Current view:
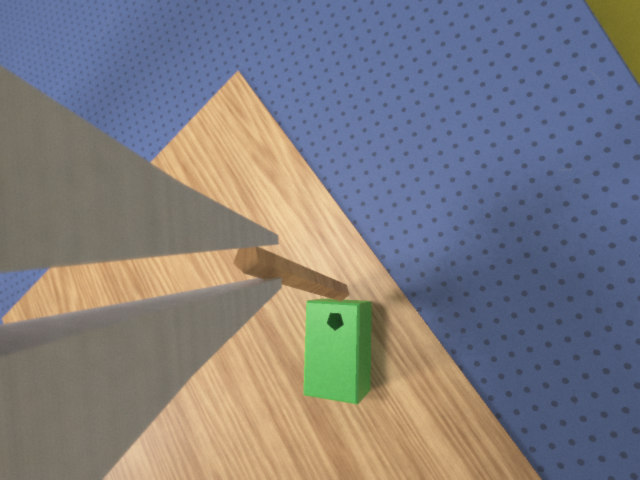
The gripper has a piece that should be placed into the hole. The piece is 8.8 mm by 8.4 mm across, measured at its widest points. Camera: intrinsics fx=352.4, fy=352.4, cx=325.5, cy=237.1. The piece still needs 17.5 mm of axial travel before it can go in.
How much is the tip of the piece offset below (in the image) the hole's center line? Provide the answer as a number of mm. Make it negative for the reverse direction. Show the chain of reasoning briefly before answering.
Leading end at [341, 292], hole at [335, 321]
Gap along the axis ≈ 17.5 mm
Pushed straight in, it lands at [352, 291]
Its miss has a component of 25.9 px toward the top of the picture
Scale that way ≈ 1.85 px/mm
Offset = 25.9 / 1.85 = 14.0 mm
Answer: -14.0
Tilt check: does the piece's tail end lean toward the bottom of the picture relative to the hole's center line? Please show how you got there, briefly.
Leading end at [341, 292]
50 mm back along its center line: [297, 276]
If it were straight, that would be at [296, 296]
The difference has a component of 19.7 px toward the top of the picture
At about 2.67 px/mm, that's 19.7 / 2.67 = 7.4 mm
Its tail end leans asin(7.4 / 50) = 9° that way, so its leading end points toward the bottom of the picture
Answer: no
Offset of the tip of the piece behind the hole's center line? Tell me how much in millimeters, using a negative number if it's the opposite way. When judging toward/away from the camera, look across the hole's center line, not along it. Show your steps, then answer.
Leading end at [341, 292], hole at [335, 321]
Gap along the axis ≈ 17.5 mm
Pushed straight in, it lands at [352, 291]
Its miss has a component of 22.8 px toward the viewer
Scale that way ≈ 1.71 px/mm
Offset = 22.8 / 1.71 = 13.3 mm
Answer: -13.3
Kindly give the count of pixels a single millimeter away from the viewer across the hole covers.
1.7
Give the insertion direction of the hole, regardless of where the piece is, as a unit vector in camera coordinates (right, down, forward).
[0.37, 0.11, 0.92]
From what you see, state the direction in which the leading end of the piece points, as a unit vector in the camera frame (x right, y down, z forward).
[0.37, 0.26, 0.89]
